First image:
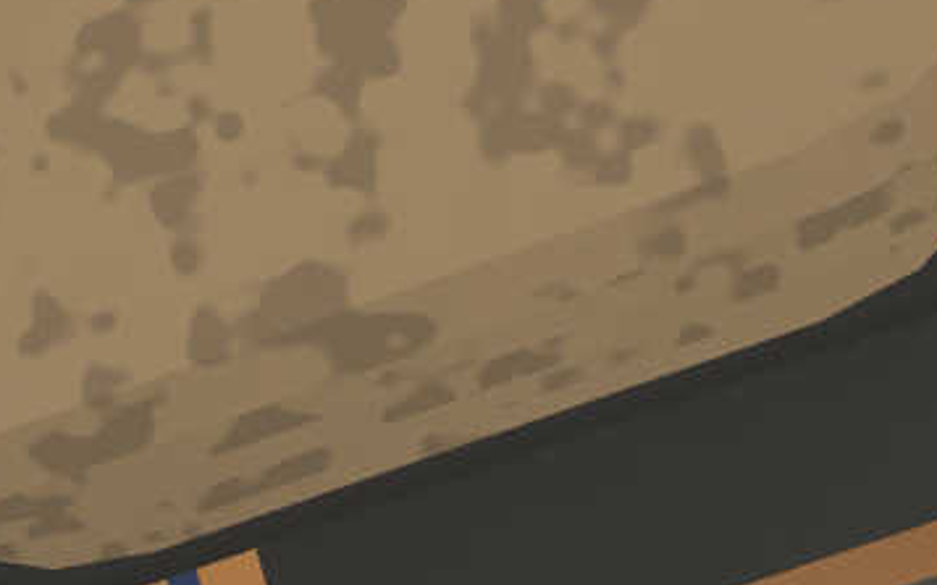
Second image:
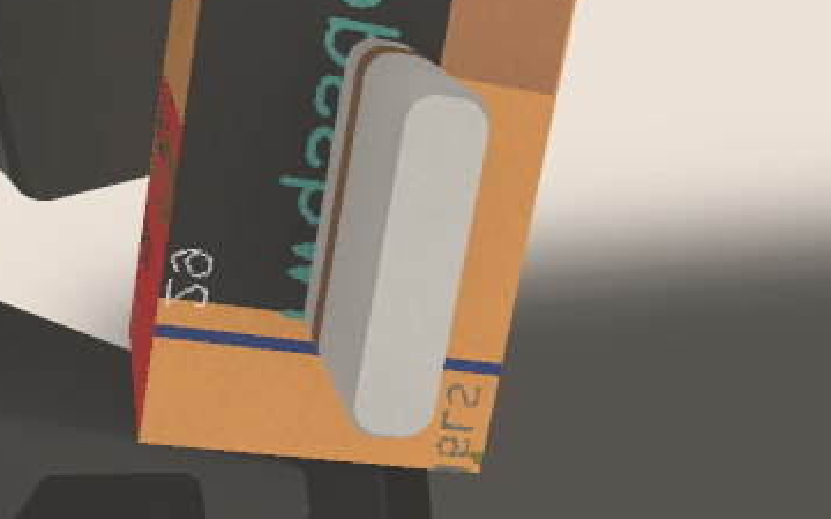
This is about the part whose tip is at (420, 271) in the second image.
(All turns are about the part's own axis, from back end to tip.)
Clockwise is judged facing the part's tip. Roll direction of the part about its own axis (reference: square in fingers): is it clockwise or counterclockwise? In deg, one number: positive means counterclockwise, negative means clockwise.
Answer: -17

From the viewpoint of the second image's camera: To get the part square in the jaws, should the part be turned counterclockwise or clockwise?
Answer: counterclockwise

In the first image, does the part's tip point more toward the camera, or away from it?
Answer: away

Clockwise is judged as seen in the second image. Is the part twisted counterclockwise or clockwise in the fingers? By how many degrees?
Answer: clockwise, 17°
